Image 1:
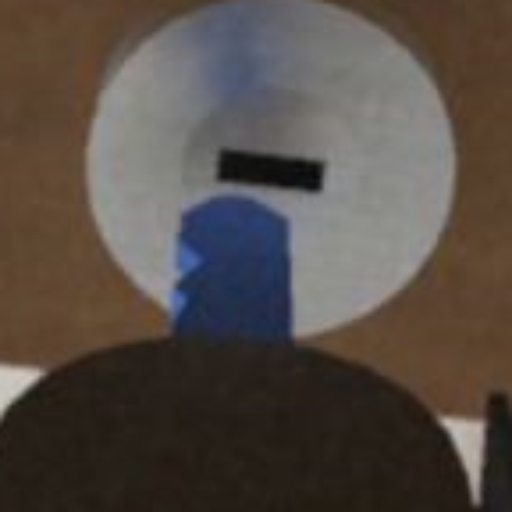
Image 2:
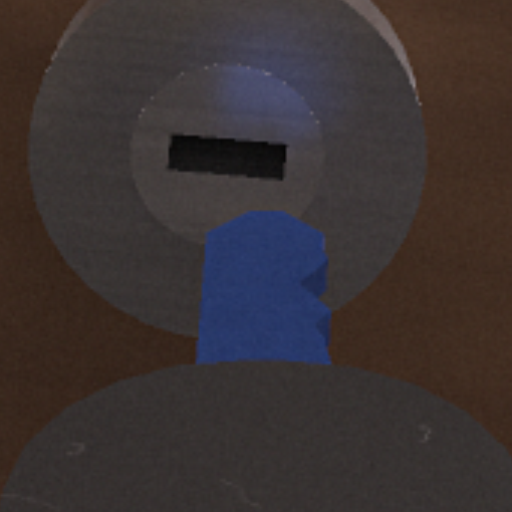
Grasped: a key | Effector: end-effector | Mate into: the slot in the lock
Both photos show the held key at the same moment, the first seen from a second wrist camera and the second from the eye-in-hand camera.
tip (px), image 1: (233, 209)
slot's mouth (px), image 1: (270, 170)
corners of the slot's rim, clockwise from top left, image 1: (219, 147), (326, 160), (321, 193), (215, 181)
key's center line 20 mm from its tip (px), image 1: (227, 380)
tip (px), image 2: (266, 226)
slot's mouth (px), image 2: (227, 156)
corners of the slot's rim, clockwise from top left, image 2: (170, 133), (287, 143), (283, 180), (167, 169)
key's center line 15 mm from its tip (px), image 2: (266, 353)
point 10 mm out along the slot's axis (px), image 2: (221, 218)
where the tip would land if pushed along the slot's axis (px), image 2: (267, 174)
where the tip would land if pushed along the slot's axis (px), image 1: (234, 153)

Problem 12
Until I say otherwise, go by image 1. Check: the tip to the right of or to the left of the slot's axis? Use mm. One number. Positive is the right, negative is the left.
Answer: -2.8

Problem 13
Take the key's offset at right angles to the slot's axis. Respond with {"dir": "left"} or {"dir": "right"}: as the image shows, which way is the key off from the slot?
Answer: {"dir": "left"}

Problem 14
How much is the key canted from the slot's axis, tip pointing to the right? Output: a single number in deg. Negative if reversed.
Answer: 0

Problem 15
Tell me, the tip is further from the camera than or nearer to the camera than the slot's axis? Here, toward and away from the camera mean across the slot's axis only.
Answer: nearer

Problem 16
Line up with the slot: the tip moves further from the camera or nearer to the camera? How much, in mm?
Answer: 1.5 mm further

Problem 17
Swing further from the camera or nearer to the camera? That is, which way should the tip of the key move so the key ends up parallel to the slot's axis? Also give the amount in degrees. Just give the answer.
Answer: 2° nearer

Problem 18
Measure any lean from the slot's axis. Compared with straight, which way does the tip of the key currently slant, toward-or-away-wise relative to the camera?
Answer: Away from the camera

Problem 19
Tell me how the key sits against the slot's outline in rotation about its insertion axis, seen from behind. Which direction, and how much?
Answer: Counterclockwise, 4 degrees
